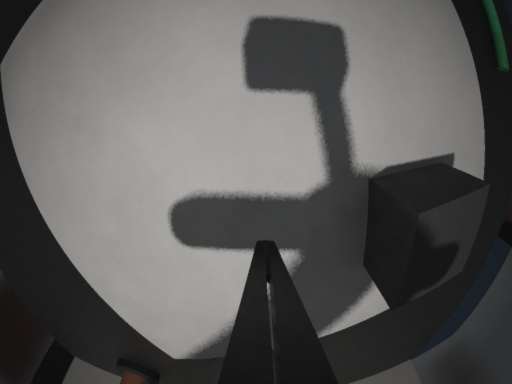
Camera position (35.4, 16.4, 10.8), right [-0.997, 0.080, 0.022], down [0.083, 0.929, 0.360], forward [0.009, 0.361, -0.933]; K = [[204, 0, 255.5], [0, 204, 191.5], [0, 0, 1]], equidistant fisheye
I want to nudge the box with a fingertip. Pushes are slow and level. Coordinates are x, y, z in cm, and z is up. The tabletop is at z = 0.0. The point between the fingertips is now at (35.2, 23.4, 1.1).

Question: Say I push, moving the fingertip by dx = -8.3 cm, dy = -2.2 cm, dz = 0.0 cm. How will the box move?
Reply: It slides, and turns clockwise by about 20° (seen from above).

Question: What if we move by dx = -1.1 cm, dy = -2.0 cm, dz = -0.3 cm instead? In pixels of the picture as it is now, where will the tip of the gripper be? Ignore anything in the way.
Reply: (282, 209)

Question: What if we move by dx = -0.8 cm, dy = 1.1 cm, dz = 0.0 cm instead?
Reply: (279, 257)

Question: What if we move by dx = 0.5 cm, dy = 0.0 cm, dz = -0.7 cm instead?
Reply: (255, 238)
